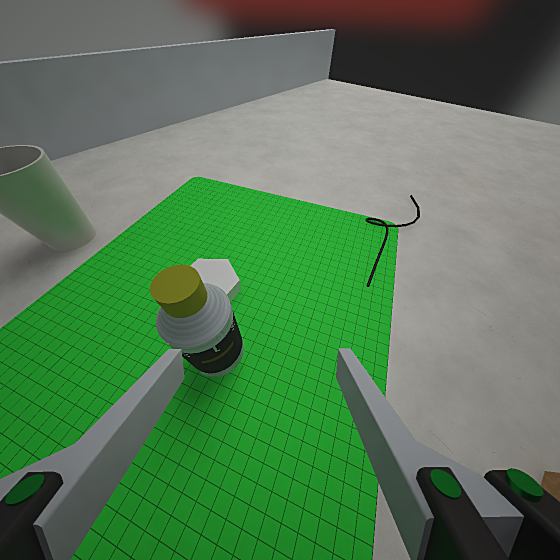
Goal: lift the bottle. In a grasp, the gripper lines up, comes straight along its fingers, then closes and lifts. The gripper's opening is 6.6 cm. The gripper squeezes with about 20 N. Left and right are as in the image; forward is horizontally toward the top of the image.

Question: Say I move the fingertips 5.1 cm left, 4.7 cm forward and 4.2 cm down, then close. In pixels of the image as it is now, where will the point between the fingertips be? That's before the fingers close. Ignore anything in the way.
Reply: [195, 311]

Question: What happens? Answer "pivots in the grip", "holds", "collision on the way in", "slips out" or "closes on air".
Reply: holds

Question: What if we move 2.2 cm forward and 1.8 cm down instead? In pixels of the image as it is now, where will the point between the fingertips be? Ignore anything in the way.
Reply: [264, 331]
